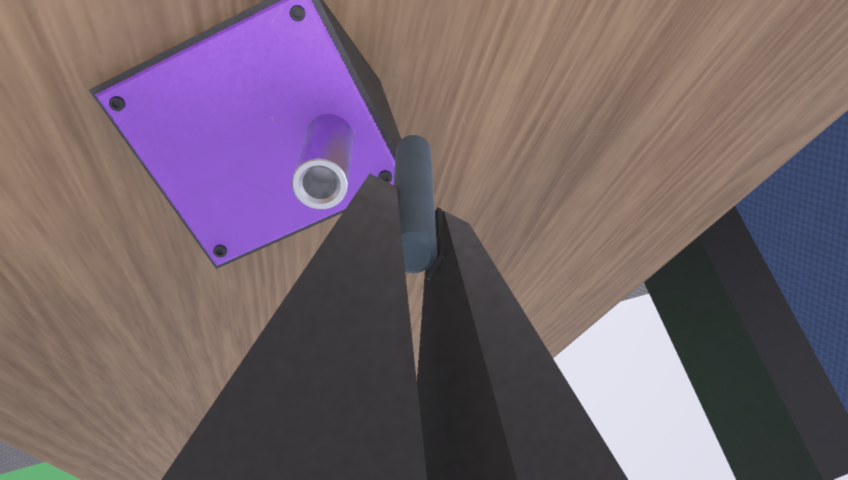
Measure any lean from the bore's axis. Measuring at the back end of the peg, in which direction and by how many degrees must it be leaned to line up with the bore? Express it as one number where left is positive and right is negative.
-1.8°

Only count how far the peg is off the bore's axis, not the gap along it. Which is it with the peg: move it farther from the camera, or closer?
Move it farther from the camera, 22 mm.

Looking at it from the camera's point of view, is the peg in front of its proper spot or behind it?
front

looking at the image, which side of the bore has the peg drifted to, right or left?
right

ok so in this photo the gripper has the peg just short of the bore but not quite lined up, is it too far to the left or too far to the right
too far to the right
